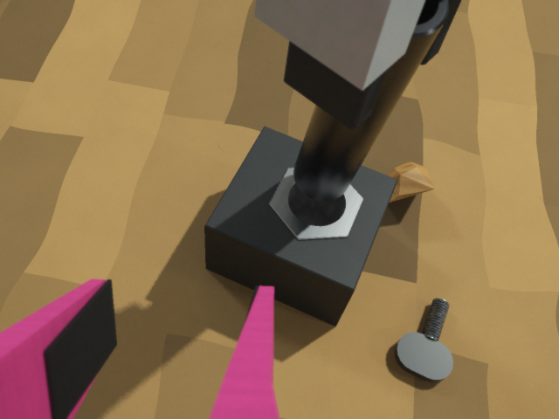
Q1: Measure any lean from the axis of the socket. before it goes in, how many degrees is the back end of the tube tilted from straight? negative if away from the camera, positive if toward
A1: +9°

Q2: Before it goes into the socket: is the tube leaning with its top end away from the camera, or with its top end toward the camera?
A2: toward

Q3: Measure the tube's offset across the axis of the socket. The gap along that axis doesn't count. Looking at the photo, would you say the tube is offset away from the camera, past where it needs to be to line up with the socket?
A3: Yes

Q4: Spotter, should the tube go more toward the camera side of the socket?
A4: Yes

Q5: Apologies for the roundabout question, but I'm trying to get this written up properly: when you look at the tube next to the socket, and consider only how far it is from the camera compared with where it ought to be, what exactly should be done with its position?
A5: Move it closer to the camera

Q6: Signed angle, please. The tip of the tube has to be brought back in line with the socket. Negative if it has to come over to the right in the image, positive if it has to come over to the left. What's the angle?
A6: -4°

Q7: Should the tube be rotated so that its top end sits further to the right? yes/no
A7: no

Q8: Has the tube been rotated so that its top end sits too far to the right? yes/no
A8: yes
